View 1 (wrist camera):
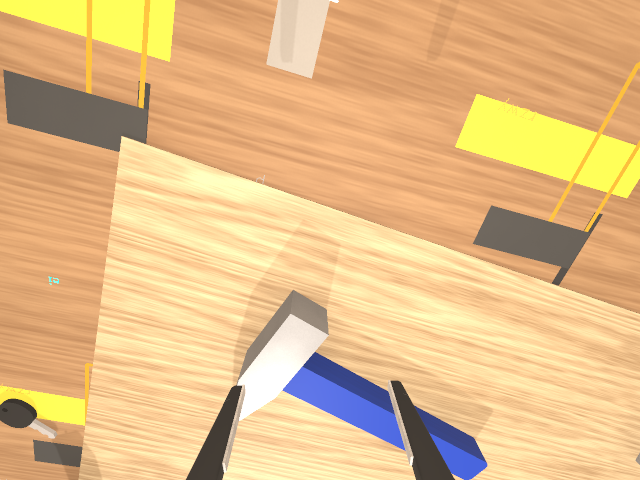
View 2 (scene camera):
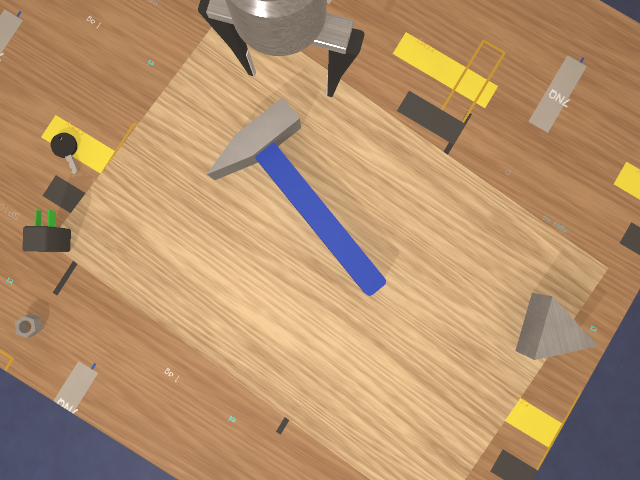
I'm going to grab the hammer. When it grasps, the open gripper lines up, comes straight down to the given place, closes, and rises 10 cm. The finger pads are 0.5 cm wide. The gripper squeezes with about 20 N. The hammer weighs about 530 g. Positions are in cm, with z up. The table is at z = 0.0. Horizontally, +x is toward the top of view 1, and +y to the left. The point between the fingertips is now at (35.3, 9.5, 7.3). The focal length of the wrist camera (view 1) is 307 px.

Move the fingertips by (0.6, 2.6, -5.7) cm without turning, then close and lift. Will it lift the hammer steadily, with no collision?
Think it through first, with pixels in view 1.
Open fingertips: (219, 304) and (323, 302)
Their height above the table: 1.6 cm
Way in: clear.
The fingers overlap it by 1.1 cm from their tips.
They only catch its edge, so the first finger pushes it aside.
Answer: No
